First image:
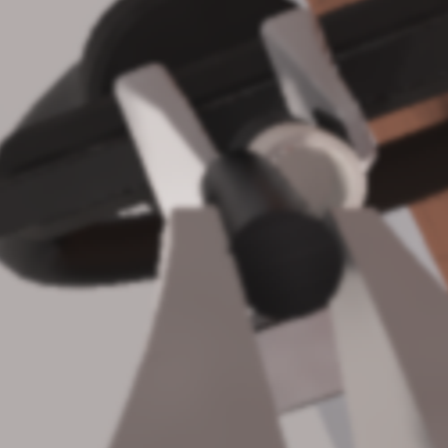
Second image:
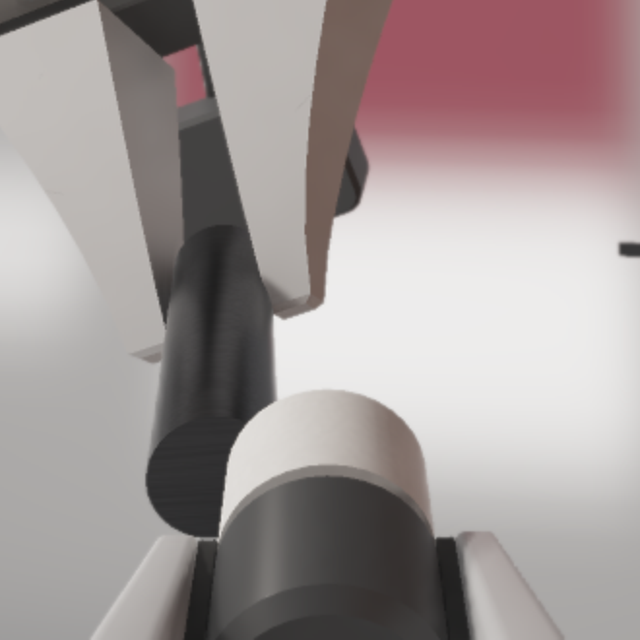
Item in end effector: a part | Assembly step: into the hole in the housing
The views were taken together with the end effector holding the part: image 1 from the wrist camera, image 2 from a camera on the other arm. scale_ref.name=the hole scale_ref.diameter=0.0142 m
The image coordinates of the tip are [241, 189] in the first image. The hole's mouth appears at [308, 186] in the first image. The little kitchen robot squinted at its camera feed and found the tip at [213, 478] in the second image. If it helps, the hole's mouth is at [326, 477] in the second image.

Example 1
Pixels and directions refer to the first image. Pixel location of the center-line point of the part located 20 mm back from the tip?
[257, 217]

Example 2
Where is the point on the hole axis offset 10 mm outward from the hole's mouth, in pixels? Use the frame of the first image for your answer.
[325, 200]

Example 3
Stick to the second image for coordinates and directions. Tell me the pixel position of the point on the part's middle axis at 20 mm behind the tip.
[218, 368]

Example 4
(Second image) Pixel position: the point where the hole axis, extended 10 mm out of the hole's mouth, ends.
[326, 409]

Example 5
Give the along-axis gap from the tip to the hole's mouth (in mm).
6.7

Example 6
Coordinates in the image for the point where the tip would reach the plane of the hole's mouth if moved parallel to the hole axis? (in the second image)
[206, 527]

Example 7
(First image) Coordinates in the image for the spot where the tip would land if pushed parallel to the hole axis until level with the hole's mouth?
[233, 181]

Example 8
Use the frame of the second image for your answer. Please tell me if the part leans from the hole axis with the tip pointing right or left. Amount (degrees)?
3.9 deg right

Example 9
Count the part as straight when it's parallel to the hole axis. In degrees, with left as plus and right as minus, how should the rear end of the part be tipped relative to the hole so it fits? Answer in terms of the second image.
-3.9°

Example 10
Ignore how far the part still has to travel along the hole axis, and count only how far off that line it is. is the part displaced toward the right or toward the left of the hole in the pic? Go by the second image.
toward the left

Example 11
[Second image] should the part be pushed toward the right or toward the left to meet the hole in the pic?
toward the right

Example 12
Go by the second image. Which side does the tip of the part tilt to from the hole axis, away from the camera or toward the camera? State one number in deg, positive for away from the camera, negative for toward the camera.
-3.2

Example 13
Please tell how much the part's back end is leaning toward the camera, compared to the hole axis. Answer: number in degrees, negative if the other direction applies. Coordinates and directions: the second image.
-3.2

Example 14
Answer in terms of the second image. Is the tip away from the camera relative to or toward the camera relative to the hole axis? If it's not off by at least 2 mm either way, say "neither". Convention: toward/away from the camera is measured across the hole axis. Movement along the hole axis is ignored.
Away

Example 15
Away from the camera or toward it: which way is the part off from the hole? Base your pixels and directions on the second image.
away

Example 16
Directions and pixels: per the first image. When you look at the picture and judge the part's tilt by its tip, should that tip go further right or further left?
The tip should go further left.

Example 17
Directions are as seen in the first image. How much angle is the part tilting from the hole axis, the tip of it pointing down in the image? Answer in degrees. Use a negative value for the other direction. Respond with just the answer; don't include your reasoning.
1.1
